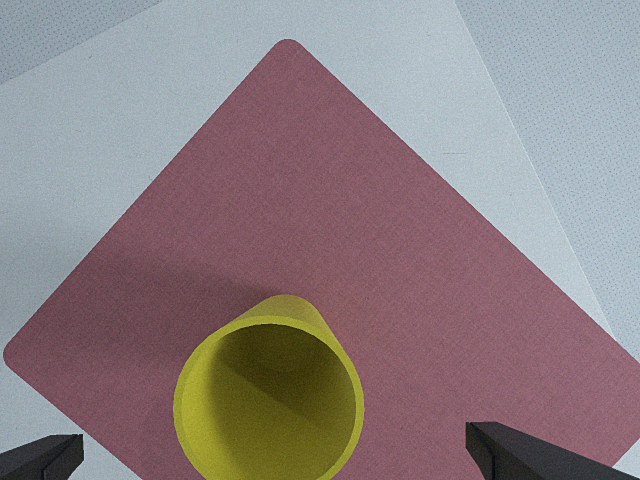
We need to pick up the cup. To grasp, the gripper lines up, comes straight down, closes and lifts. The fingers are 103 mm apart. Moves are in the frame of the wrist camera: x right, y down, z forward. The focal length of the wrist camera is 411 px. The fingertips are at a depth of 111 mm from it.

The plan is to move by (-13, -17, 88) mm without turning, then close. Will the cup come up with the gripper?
No

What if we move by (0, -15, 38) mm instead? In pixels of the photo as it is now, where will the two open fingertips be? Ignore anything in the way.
(144, 351) and (428, 344)

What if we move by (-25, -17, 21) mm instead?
(45, 361) and (366, 352)

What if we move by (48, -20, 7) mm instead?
(267, 362) and (622, 353)

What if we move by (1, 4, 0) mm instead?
(87, 462) and (468, 449)

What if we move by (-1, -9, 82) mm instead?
(182, 339) and (401, 333)

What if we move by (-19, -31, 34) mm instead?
(84, 308) and (377, 301)
